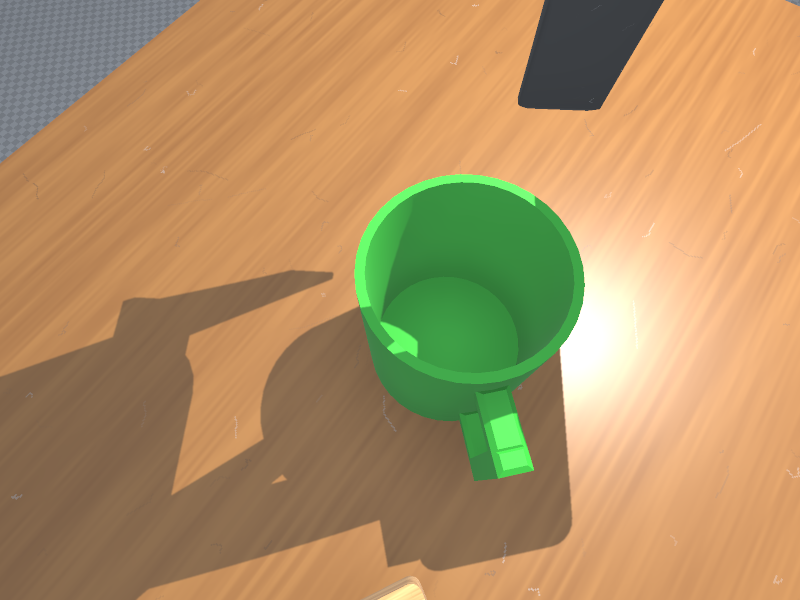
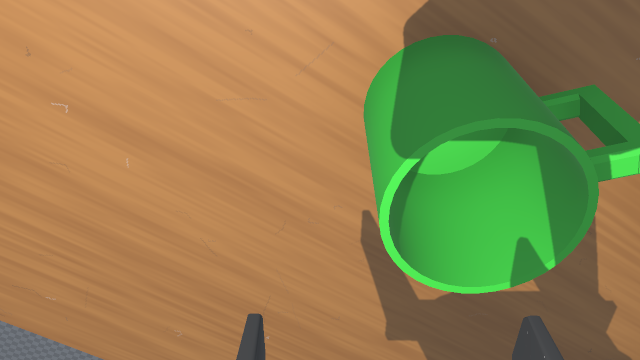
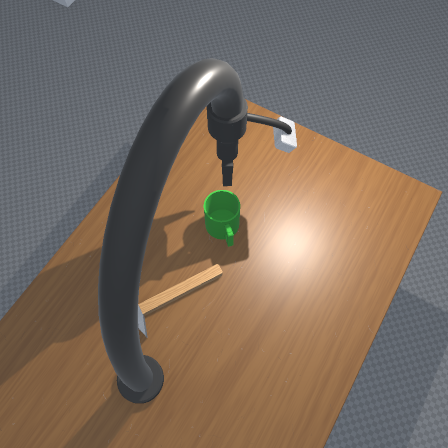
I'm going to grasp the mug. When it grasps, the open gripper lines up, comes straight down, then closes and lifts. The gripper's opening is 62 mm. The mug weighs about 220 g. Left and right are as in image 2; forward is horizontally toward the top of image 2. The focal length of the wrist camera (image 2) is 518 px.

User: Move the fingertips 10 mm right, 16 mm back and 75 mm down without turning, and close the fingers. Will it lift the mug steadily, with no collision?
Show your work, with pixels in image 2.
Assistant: Open fingertips: [312, 209] and [474, 210]
Their height above the table: 80 mm
Way in: clear.
The fingers overlap it by 9 mm from their tips.
Width at the pads: 6 mm
Once gripped, the pads press on it about 10° from head-on.
Weight: about 220 g
Center of mass: [470, 144], 43 mm horizontally from the middle of where it's gripped
The pads can hold that.
Answer: Yes.

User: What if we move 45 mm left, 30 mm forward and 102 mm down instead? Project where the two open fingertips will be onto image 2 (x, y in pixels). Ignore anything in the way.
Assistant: [168, 69] and [331, 70]

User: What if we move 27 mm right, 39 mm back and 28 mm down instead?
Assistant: [361, 348] and [548, 349]

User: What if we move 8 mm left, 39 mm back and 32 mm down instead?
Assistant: [257, 338] and [441, 339]

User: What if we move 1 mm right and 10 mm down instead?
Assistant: [271, 305] and [508, 307]
